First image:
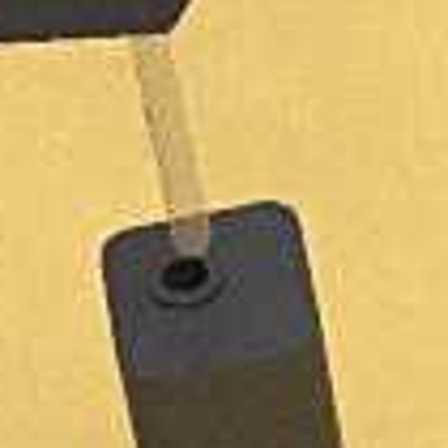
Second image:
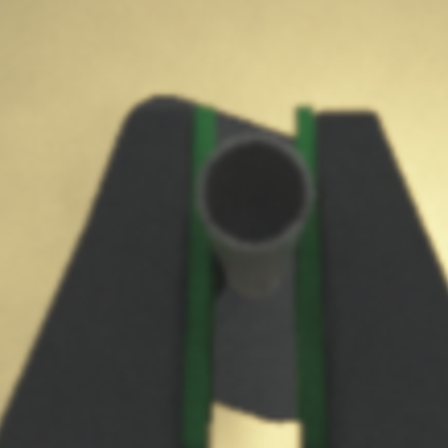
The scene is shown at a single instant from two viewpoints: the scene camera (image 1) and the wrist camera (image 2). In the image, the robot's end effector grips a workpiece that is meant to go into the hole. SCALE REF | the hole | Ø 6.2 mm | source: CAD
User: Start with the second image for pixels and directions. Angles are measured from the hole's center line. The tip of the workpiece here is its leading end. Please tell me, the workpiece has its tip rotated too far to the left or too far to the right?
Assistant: Too far to the right.
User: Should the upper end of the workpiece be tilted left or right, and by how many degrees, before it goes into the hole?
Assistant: Right, 2.3 degrees
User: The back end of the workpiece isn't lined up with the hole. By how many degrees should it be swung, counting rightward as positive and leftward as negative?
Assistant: +2.3°
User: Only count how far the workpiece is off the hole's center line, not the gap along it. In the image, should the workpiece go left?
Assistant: Yes
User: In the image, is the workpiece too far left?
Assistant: No
